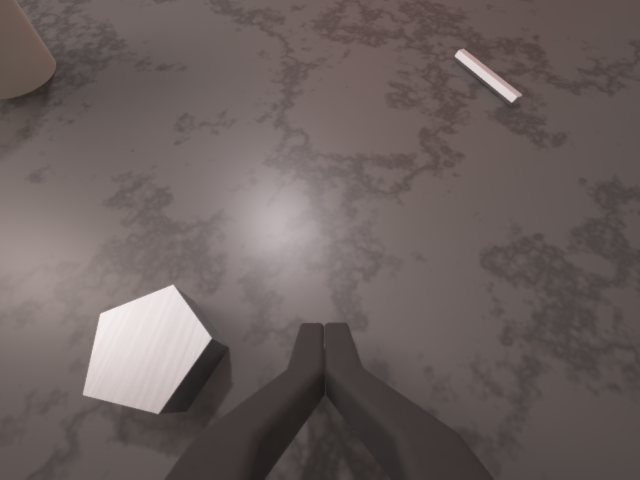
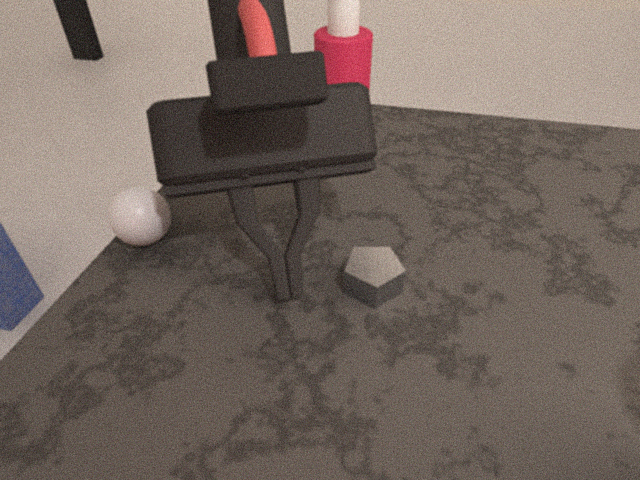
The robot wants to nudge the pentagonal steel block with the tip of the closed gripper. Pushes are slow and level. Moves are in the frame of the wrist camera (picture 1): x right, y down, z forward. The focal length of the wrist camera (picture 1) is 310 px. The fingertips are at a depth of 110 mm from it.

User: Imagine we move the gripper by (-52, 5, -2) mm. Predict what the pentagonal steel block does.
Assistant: It slides along with almost no turn.

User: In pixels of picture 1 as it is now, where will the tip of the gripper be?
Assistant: (174, 352)

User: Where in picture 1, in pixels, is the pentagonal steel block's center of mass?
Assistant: (161, 350)
